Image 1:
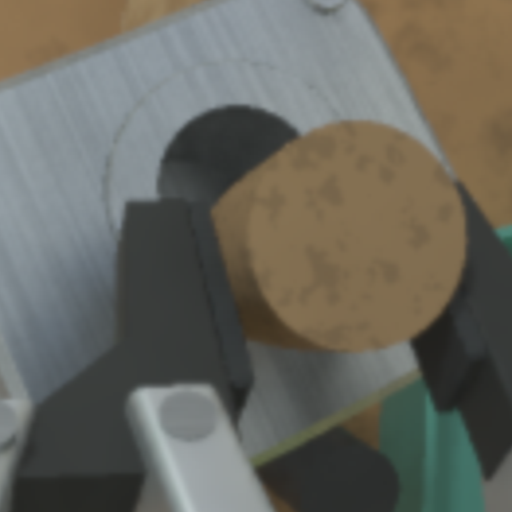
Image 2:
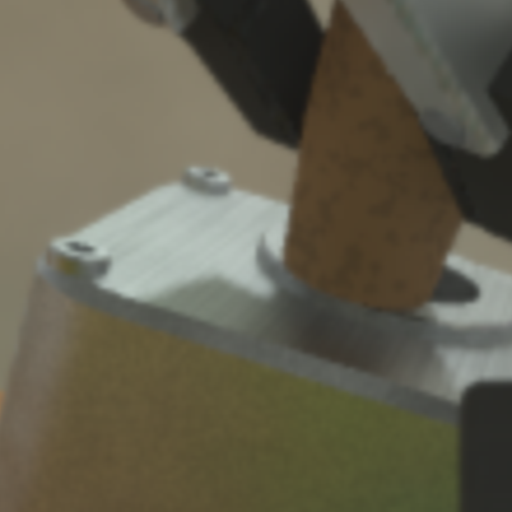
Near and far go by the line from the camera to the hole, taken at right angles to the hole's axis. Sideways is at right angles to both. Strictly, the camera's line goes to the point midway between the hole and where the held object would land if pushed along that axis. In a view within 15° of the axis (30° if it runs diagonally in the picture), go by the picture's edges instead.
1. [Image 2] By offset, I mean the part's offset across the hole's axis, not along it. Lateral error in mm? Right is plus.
-4.0 mm

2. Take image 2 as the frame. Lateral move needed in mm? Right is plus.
4.0 mm

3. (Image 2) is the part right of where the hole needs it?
no

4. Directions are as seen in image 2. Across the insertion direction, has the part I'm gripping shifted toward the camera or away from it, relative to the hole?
It has shifted toward the camera.

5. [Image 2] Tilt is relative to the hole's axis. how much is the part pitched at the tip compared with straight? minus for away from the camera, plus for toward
-2°

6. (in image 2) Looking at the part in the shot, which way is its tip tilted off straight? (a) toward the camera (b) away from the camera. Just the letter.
b

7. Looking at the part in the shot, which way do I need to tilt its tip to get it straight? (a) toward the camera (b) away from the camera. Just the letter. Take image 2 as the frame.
a
